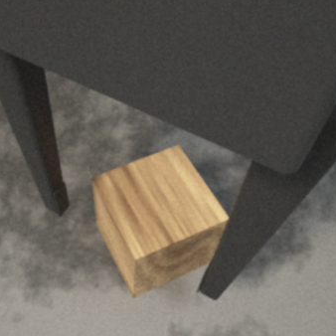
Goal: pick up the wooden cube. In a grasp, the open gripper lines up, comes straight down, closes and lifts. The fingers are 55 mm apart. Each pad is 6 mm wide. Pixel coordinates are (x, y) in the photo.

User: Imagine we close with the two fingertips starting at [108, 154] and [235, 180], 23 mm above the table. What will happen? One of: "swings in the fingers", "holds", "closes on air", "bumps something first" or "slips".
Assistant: slips
